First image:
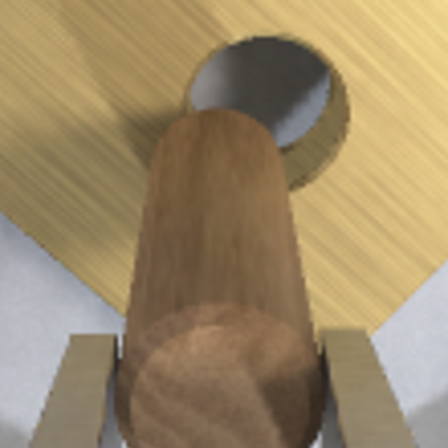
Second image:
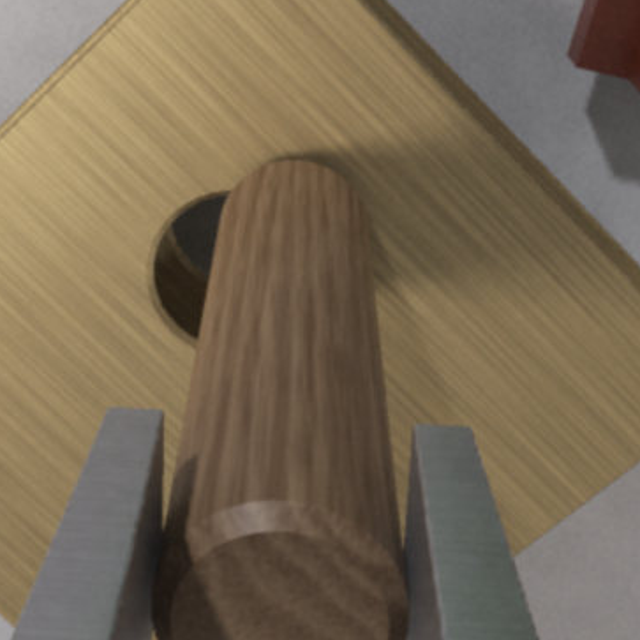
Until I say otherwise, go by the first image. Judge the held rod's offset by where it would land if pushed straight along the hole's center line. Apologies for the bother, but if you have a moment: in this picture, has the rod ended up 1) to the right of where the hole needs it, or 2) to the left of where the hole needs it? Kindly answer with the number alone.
2
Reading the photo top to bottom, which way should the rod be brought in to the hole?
Toward the top
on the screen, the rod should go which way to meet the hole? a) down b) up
b
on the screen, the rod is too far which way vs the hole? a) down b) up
a
